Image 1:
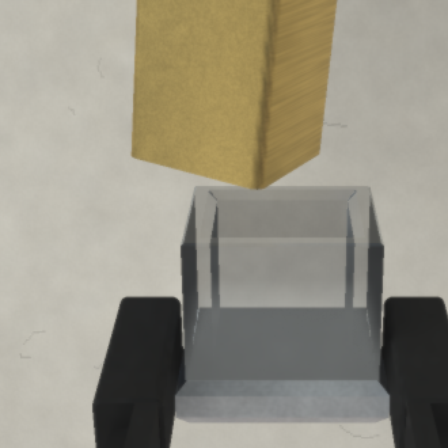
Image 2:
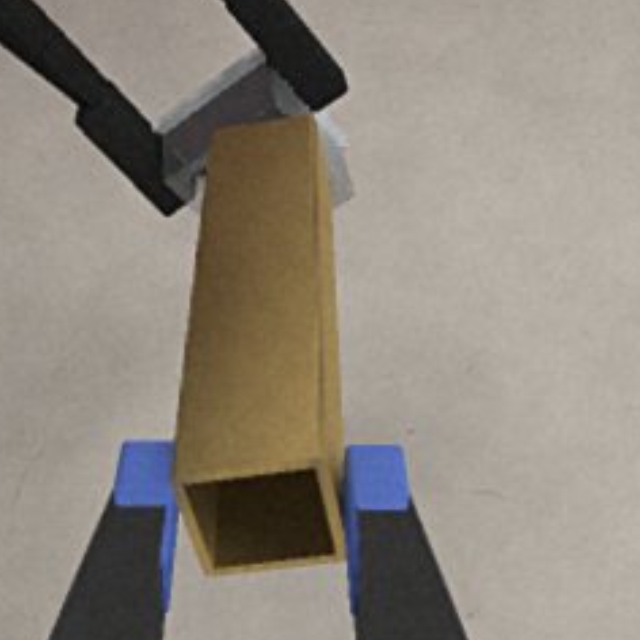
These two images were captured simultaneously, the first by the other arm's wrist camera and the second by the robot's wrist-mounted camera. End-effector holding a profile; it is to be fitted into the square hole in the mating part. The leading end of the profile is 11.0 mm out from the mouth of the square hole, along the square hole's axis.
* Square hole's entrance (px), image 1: [282, 212]
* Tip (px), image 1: [227, 154]
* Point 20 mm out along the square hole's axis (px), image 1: [282, 76]
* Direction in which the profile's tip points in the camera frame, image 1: [-0.09, 0.88, 0.47]
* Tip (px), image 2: [272, 167]
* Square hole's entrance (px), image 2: [261, 188]
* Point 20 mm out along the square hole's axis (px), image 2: [271, 241]
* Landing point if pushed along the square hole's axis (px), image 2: [266, 140]
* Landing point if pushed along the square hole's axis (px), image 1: [229, 230]
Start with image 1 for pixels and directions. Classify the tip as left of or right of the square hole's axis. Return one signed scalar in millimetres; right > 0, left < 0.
-8
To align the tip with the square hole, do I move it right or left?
Right
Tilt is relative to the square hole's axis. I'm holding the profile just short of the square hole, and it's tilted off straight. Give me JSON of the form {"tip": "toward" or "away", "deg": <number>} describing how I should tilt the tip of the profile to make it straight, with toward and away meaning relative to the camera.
{"tip": "toward", "deg": 4}
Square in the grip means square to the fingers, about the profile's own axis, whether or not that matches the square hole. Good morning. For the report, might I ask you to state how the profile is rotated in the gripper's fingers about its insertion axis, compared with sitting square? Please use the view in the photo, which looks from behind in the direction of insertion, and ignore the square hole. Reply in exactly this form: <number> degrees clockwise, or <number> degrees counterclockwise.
12 degrees counterclockwise
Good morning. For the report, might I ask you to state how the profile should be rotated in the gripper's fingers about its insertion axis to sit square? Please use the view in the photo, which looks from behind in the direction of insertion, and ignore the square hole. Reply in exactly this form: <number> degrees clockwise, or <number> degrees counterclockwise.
12 degrees clockwise
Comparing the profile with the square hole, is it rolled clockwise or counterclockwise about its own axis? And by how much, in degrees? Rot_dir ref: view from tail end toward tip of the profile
Clockwise, 26 degrees
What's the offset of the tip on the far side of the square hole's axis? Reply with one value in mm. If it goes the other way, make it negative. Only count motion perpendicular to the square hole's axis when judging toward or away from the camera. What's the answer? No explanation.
-8
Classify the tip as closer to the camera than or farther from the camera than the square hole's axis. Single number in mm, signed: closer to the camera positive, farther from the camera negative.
8
